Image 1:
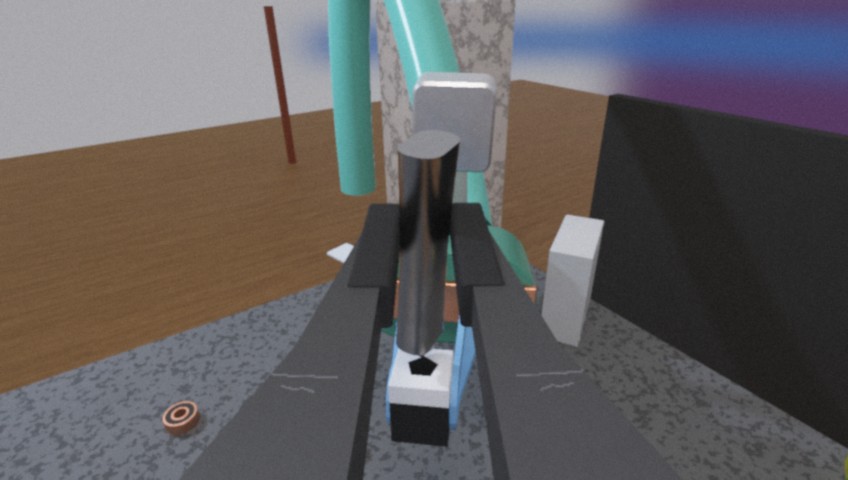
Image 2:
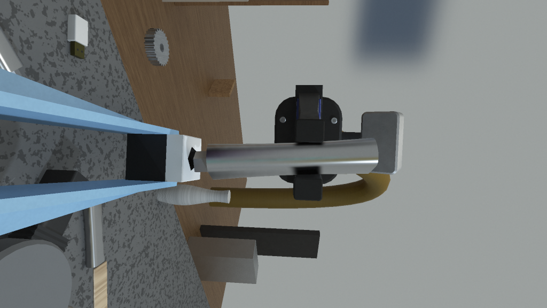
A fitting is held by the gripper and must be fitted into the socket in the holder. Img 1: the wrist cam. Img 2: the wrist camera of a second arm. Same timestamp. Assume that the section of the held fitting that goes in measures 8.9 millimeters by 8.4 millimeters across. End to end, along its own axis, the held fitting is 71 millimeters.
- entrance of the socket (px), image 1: (422, 366)
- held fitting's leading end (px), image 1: (419, 347)
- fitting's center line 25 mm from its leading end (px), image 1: (422, 288)
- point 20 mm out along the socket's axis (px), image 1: (421, 314)
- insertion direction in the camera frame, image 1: [0.01, 0.90, 0.43]
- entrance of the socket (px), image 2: (192, 158)
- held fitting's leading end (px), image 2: (195, 162)
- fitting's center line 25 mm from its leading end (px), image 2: (257, 160)
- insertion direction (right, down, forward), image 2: [-0.99, -0.03, 0.12]
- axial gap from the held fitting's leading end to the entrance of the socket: 3 mm
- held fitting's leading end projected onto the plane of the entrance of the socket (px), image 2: (187, 162)
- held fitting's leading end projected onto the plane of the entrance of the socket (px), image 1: (419, 355)
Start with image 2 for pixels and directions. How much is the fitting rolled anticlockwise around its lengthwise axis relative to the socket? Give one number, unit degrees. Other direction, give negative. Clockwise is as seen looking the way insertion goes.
-19
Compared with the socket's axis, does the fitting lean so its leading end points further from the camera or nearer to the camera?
nearer
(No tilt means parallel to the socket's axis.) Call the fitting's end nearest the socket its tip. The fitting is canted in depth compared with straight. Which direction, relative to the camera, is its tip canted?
Toward the camera
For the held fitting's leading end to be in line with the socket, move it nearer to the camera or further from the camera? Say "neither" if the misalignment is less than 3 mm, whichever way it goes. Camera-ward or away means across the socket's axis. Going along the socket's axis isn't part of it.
further
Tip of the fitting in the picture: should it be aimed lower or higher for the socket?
higher
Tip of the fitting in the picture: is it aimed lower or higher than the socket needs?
lower
